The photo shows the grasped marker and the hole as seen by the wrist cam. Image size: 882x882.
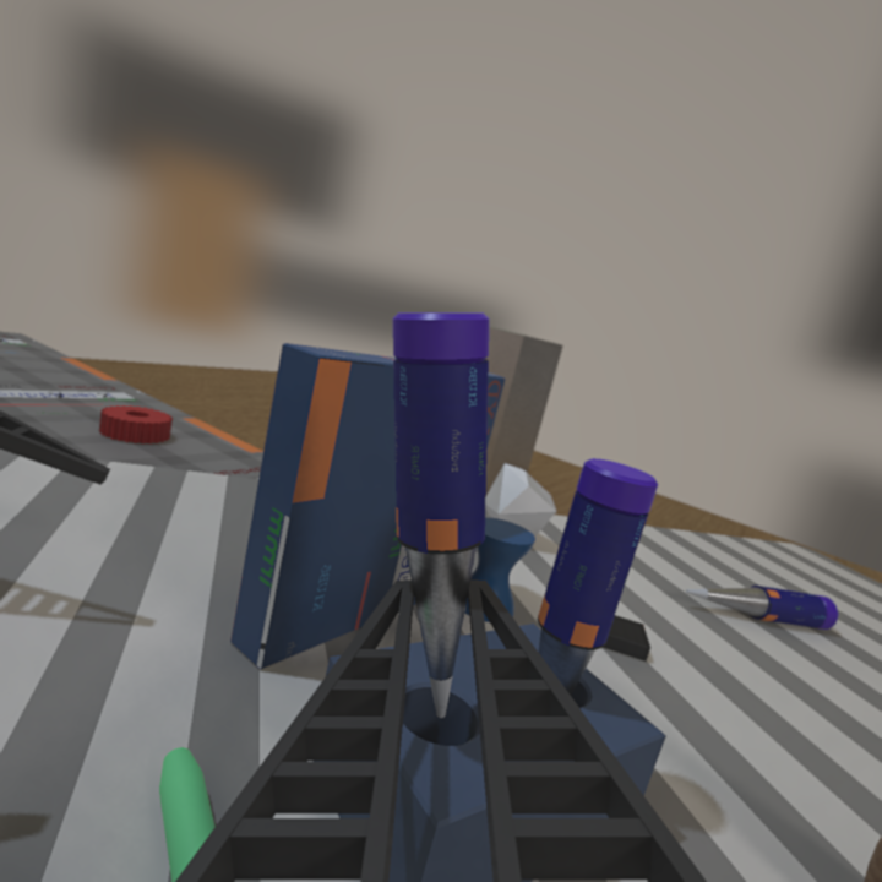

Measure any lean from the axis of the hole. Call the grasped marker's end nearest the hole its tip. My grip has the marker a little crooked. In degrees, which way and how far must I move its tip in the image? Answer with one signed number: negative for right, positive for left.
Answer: 13°
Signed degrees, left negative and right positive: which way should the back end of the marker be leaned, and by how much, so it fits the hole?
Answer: +13°
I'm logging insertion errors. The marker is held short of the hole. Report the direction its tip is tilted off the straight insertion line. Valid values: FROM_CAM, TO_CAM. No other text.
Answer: FROM_CAM
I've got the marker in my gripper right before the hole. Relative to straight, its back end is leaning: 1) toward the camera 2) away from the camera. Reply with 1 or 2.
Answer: 1
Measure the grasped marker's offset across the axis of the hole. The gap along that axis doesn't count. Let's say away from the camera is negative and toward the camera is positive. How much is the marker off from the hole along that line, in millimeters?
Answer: +2.5 mm
